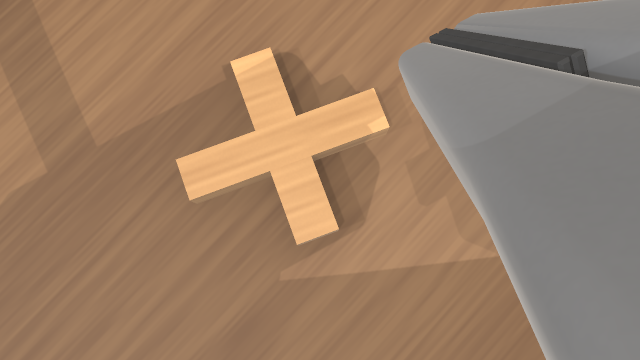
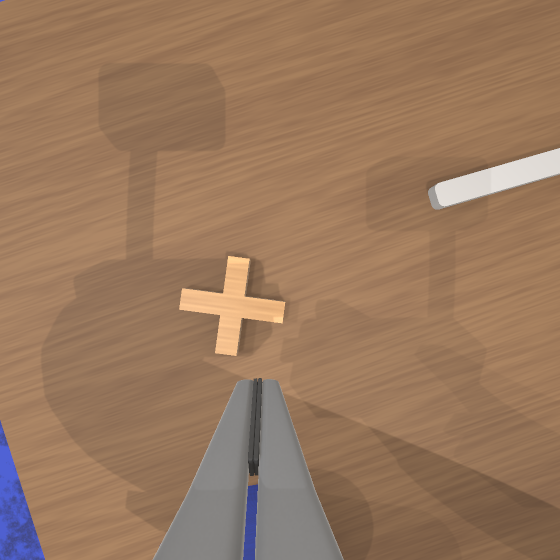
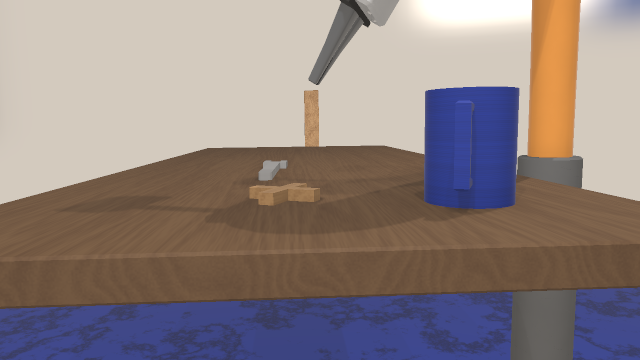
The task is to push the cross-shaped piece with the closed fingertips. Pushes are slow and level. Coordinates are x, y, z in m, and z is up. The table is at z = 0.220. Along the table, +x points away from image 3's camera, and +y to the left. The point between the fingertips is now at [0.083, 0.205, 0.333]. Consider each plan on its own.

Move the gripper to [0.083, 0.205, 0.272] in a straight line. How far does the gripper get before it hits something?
All the way

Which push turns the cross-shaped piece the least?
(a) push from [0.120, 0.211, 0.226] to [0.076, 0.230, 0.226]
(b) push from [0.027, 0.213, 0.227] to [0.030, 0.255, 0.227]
(a)

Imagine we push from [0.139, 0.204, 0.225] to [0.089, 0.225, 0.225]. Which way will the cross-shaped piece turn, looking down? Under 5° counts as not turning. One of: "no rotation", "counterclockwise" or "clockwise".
no rotation

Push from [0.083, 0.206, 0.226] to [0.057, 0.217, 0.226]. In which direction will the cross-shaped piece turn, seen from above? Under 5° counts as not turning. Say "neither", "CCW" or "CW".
CW

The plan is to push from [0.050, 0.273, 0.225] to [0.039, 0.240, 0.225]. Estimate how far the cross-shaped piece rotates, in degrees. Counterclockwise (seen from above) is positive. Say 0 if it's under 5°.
30

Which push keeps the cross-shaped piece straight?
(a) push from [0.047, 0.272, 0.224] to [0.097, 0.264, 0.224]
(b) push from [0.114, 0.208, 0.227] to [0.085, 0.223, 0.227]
(b)
